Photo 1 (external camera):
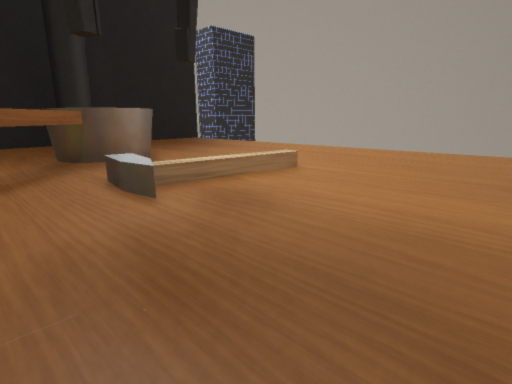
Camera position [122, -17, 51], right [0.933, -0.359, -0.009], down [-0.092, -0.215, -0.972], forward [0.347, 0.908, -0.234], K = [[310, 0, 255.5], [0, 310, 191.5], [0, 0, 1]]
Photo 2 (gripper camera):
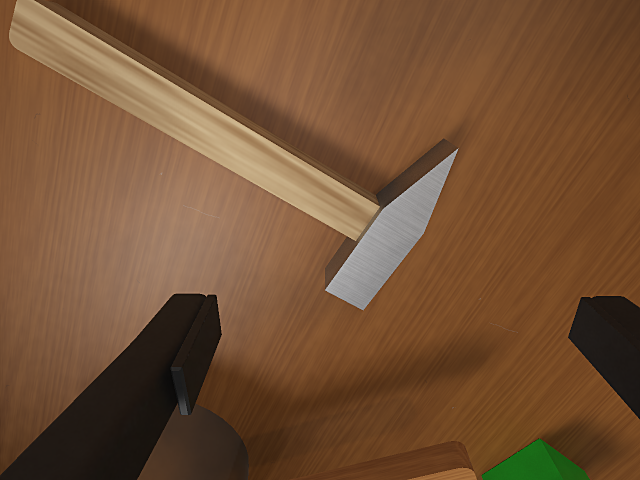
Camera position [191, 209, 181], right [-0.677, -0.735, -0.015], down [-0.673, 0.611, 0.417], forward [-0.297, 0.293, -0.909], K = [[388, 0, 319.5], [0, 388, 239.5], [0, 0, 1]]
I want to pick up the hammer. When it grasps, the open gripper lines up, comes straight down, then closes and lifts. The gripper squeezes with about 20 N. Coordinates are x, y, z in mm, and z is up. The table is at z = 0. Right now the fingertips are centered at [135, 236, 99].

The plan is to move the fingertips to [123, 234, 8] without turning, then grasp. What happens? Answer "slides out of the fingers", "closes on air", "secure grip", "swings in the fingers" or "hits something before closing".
secure grip

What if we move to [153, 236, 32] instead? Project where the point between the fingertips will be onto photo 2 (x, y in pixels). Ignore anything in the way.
[341, 189]

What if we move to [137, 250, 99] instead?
[349, 340]
